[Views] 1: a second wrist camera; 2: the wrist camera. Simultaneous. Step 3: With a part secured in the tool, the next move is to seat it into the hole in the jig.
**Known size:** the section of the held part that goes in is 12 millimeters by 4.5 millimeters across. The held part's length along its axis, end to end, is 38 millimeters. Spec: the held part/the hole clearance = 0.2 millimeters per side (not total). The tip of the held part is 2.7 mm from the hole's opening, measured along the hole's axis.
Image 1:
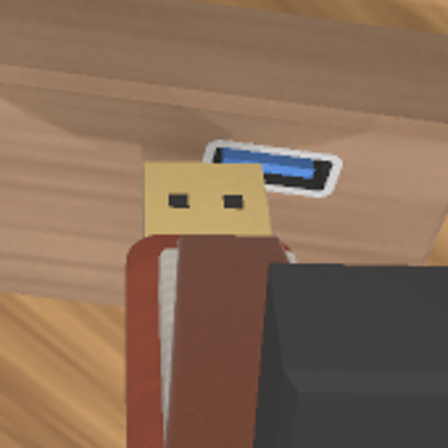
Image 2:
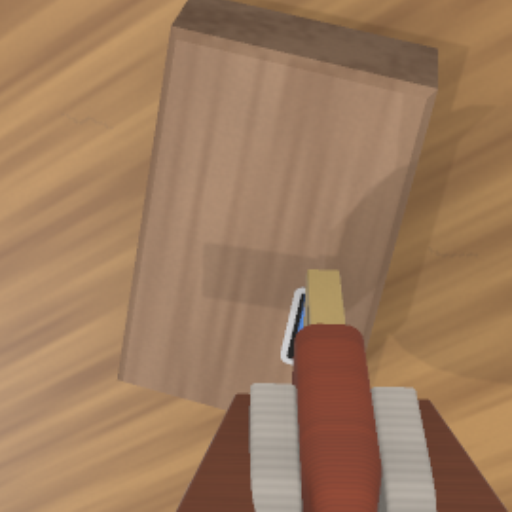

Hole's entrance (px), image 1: (270, 169)
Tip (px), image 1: (201, 178)
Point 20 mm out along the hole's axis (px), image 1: (285, 350)
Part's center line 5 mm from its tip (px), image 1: (204, 214)
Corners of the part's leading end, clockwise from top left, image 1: (143, 159), (262, 162), (259, 197), (141, 194)
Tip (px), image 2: (320, 303)
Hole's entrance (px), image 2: (309, 329)
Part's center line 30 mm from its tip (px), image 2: (337, 491)
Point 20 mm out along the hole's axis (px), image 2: (290, 438)
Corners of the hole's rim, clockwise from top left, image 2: (301, 292), (334, 300), (317, 366), (286, 357)
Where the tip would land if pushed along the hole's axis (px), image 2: (322, 290)
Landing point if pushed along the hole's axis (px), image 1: (201, 156)
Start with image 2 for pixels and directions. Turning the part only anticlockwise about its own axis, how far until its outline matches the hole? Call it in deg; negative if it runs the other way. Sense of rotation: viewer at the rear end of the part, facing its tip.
-8
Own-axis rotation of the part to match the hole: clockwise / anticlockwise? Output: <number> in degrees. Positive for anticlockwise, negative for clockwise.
-8
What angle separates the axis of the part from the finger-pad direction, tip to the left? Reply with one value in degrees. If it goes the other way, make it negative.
0
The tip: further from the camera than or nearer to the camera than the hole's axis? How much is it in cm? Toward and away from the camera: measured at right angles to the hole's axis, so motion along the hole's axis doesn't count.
Nearer, 0.73 cm
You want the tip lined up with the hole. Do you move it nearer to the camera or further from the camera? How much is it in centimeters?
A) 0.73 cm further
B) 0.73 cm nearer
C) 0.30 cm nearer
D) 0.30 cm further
A
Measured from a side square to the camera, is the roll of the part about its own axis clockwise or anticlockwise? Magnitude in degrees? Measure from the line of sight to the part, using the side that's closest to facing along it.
Clockwise, 8°
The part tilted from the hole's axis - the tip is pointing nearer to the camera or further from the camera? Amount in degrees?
Nearer, 1°
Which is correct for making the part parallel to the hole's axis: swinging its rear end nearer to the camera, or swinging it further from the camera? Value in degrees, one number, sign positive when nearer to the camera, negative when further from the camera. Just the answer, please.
+1
